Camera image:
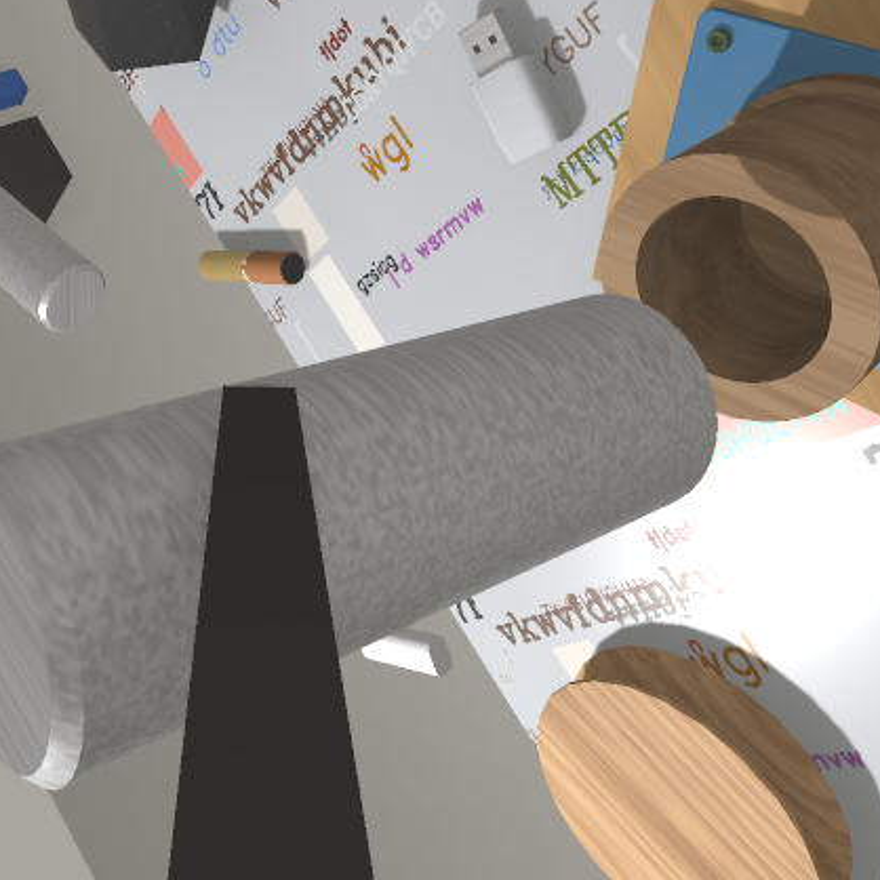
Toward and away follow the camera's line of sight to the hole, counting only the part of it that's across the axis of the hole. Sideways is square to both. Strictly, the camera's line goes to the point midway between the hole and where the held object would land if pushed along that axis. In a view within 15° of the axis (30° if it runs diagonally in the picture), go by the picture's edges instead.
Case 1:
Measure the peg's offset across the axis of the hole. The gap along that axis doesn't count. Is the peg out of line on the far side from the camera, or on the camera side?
On the far side from the camera, 4.1 mm.
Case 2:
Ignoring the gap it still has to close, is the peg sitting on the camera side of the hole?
No
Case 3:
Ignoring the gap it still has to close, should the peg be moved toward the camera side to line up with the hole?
Yes
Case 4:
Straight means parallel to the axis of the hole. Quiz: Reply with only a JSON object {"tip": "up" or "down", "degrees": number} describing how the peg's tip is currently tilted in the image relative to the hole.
{"tip": "down", "degrees": 11}
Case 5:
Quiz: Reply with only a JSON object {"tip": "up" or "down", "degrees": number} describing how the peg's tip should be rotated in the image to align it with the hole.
{"tip": "up", "degrees": 11}
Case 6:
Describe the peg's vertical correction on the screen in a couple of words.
Move it up
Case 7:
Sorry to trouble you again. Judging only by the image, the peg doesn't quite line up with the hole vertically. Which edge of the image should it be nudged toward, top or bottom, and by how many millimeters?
Top, 3.5 mm
